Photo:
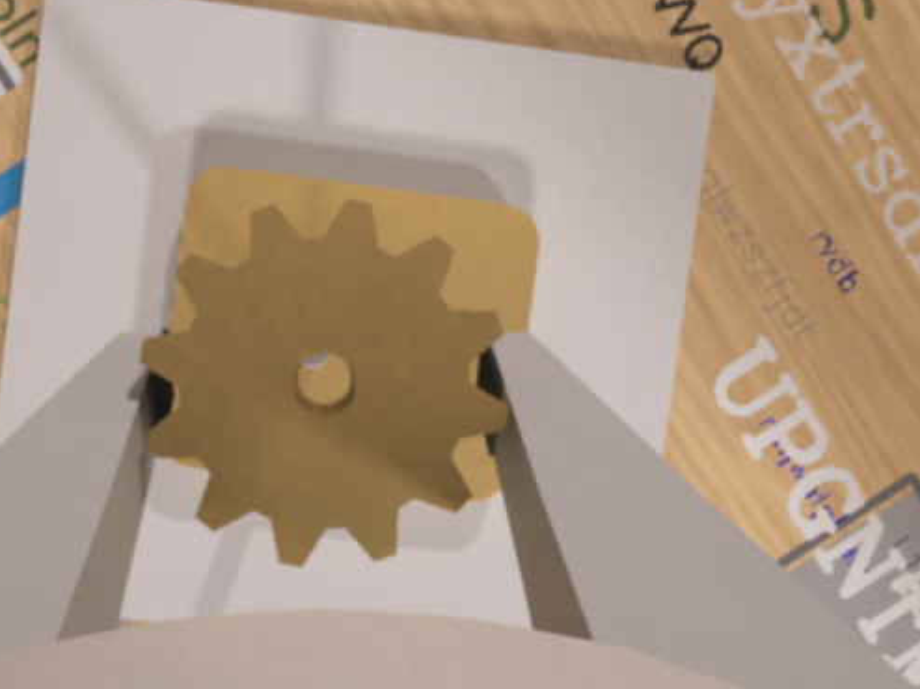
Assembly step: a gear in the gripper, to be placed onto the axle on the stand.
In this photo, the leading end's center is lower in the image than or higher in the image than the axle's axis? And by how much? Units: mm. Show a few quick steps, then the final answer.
Leading end at (324,377), axle at (311,349)
Gap along the axis ≈ 26.0 mm
Pushed straight on, it lands at (318,373)
Its miss has a component of 23.9 px toward the bottom of the picture
Scale that way ≈ 5.75 px/mm
Offset = 23.9 / 5.75 = 4.2 mm
So: 4.2 mm lower

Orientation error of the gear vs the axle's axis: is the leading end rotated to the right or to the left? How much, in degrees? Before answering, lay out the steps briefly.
Leading end at (324,377)
20 mm back along its center line: (324,383)
If it were straight, that would be at (330,382)
The difference has a component of 6.0 px to the left
At about 7.95 px/mm, that's 6.0 / 7.95 = 0.8 mm
Its rear end leans asin(0.8 / 20) = 2° that way, so its leading end points to the right
So: 2° right

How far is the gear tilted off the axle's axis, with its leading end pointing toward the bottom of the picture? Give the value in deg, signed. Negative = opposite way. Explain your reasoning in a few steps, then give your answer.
Leading end at (324,377)
20 mm back along its center line: (324,383)
If it were straight, that would be at (330,382)
The difference has a component of 1.1 px toward the bottom of the picture
At about 7.95 px/mm, that's 1.1 / 7.95 = 0.1 mm
Its rear end leans asin(0.1 / 20) = 0° that way
So: 0

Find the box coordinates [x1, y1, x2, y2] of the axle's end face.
[296, 333, 327, 365]

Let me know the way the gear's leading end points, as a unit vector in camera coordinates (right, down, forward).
[0.00, -0.05, 1.00]
